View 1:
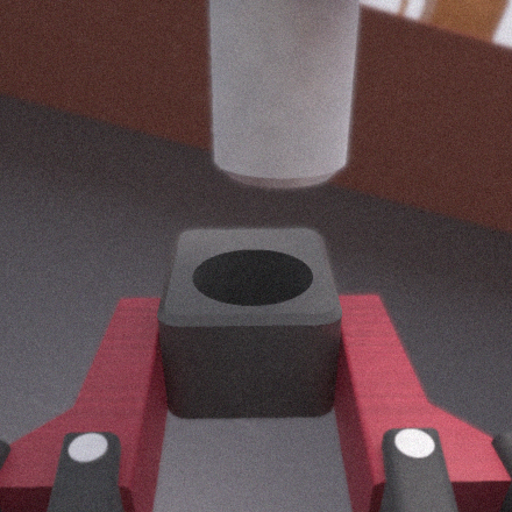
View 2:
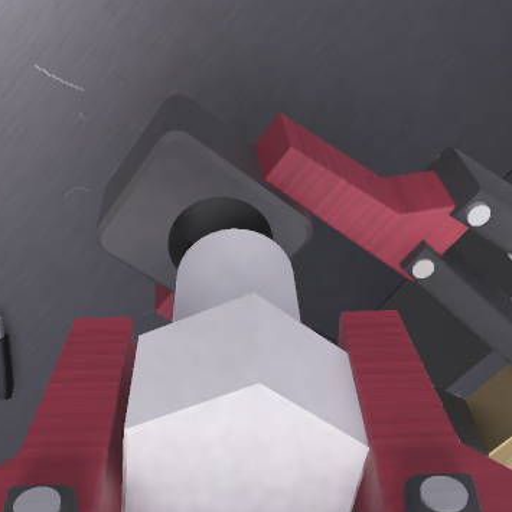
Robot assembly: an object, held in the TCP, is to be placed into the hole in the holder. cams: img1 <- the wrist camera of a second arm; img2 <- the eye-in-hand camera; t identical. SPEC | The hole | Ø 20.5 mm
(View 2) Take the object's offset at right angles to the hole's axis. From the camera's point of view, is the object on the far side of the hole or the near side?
The near side
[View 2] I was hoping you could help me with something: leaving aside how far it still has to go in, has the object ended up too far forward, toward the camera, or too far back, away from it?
forward
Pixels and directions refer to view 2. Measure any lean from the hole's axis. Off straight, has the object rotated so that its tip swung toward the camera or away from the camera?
Away from the camera
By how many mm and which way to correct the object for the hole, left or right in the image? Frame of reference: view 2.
2.3 mm left
